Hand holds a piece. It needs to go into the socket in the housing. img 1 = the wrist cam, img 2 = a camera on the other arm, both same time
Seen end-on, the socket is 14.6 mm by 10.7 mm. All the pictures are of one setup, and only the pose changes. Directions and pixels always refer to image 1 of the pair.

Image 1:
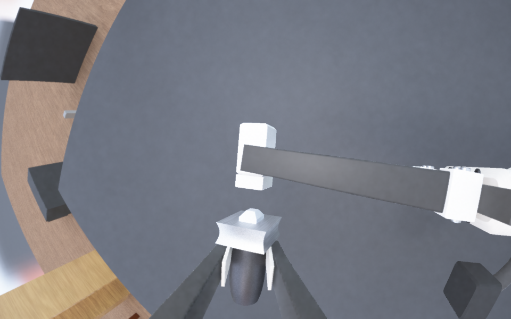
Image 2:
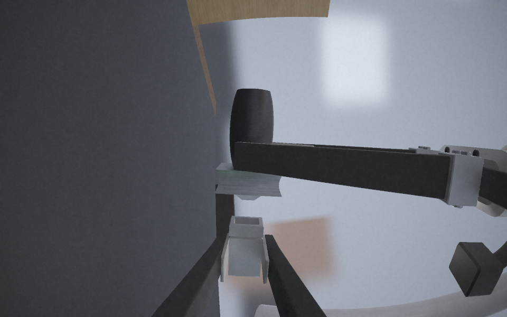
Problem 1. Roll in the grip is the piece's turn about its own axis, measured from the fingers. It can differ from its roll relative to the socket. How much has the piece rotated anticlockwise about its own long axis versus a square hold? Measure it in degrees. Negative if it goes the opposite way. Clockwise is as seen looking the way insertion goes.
+19

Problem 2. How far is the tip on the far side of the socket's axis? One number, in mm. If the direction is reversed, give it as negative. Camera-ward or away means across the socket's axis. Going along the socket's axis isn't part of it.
0

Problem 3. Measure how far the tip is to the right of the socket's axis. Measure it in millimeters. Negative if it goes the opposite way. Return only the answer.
0

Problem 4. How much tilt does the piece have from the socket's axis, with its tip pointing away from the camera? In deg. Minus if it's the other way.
0
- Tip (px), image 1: (252, 209)
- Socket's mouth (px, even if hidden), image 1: (254, 187)
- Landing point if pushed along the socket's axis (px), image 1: (254, 187)

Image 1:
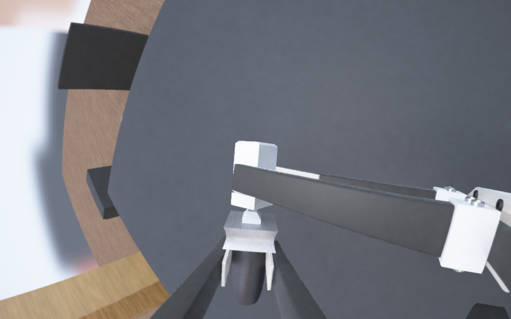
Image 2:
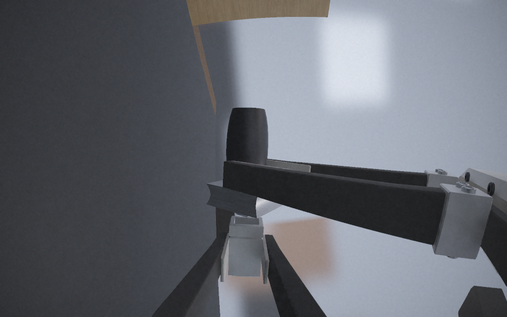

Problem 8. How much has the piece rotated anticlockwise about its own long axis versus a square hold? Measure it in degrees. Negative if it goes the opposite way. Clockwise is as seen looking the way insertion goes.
0

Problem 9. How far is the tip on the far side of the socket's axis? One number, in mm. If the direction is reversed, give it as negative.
+2

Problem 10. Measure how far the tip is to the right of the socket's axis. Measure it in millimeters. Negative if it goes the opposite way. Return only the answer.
0

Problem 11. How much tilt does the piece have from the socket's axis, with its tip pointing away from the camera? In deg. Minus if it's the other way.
-1
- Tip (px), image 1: (252, 210)
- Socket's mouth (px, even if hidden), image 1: (252, 205)
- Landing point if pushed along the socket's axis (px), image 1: (252, 204)

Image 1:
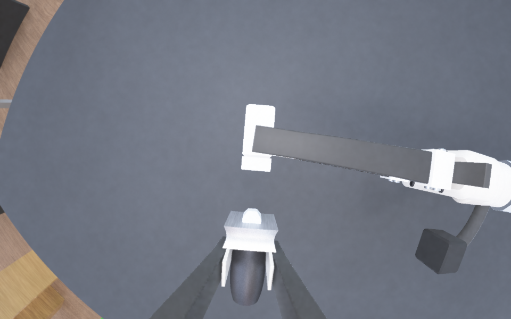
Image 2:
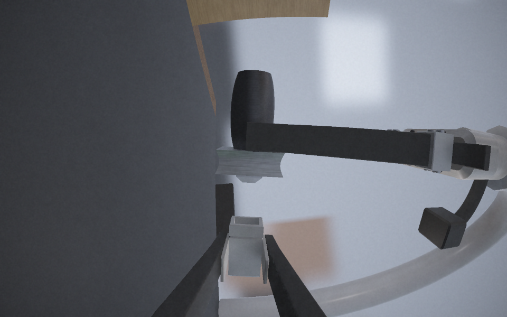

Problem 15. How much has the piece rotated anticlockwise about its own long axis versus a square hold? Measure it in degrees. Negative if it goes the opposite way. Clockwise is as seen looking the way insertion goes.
0

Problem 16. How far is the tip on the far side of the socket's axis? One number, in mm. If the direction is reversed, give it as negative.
0

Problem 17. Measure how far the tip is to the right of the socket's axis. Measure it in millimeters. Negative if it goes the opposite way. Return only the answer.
0

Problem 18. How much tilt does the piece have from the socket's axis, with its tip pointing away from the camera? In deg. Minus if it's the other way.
0
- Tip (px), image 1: (252, 209)
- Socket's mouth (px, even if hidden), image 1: (255, 169)
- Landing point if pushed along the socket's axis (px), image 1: (255, 169)

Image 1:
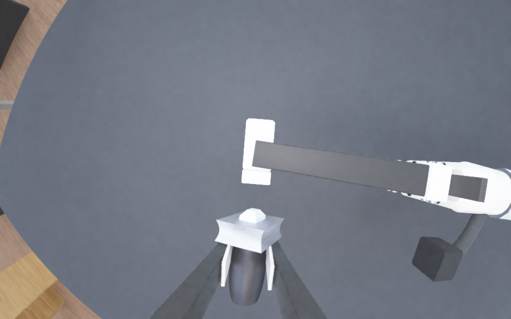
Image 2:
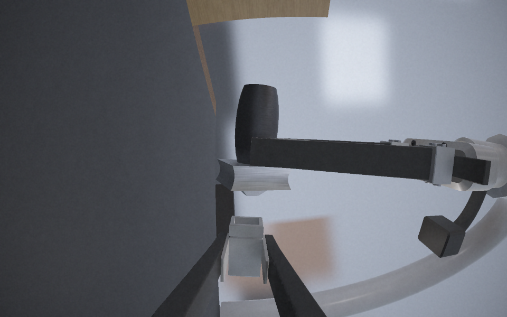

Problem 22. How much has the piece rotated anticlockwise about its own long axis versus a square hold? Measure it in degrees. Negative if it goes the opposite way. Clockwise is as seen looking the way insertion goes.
+24

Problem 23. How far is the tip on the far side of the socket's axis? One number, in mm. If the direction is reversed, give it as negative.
-2

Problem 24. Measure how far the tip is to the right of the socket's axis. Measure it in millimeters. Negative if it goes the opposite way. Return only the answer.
0

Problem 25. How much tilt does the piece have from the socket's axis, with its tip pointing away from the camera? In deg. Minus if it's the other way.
+2
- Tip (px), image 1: (253, 209)
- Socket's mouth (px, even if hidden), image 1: (255, 182)
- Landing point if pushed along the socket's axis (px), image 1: (255, 182)

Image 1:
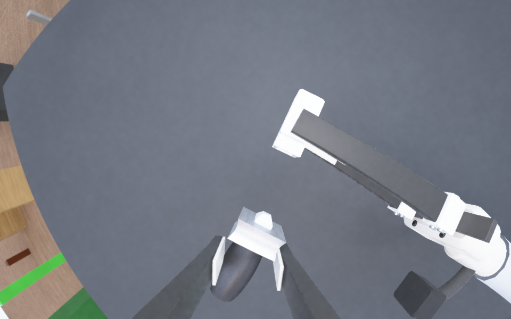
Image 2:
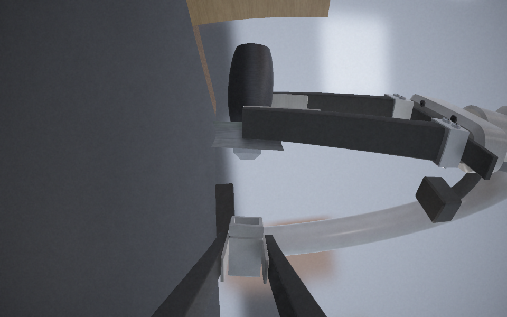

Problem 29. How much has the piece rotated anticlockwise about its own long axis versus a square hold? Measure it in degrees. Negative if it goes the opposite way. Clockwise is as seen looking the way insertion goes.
+2

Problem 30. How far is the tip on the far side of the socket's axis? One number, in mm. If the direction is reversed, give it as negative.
+2

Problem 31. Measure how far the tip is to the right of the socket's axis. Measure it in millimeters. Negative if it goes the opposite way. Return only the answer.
+6
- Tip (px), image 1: (267, 214)
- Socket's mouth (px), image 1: (284, 151)
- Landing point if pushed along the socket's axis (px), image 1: (294, 156)

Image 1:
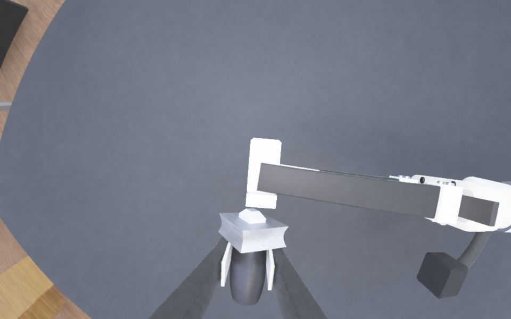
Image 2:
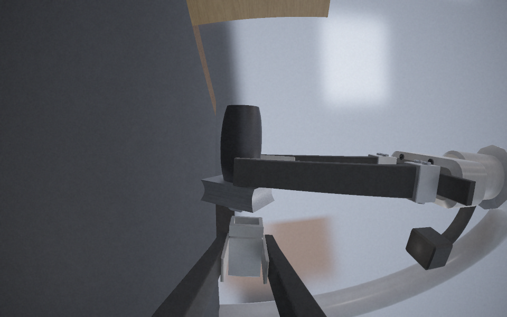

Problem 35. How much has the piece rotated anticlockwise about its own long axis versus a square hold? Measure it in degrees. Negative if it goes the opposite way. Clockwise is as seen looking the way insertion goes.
-28

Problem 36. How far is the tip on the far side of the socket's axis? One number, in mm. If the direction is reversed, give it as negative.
+6

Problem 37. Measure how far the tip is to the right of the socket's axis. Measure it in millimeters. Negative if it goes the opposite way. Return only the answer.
-4

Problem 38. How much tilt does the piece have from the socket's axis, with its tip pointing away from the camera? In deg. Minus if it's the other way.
0
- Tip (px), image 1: (252, 209)
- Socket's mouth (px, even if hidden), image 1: (260, 204)
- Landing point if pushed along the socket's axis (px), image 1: (253, 201)
